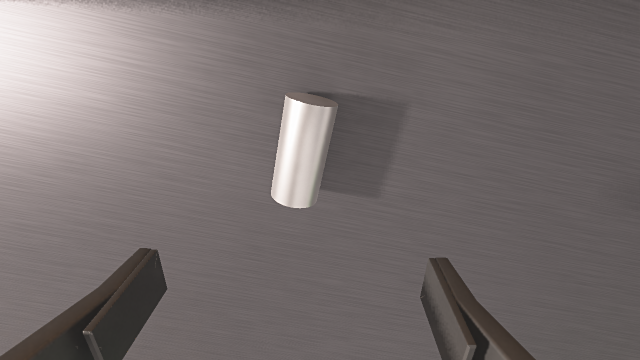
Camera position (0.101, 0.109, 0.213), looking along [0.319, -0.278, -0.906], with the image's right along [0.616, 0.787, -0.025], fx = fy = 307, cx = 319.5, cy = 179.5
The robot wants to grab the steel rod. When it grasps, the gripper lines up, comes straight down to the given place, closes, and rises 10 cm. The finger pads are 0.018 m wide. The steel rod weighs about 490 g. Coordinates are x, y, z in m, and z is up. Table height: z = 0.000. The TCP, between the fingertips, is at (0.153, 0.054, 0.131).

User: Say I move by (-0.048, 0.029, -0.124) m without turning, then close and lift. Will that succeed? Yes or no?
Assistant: No

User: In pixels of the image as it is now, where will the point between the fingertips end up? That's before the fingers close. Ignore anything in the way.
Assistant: (298, 69)

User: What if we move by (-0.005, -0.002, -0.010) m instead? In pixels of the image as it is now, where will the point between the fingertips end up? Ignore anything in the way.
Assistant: (282, 248)

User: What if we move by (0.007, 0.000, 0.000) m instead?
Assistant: (304, 285)

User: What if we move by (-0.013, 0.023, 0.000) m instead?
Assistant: (322, 214)

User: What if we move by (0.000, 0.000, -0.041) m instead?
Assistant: (301, 212)

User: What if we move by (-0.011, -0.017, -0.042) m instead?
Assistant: (259, 213)

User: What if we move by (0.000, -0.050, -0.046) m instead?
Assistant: (230, 256)

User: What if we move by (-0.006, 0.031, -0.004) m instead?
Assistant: (355, 209)

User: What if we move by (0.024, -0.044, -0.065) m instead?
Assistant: (275, 256)
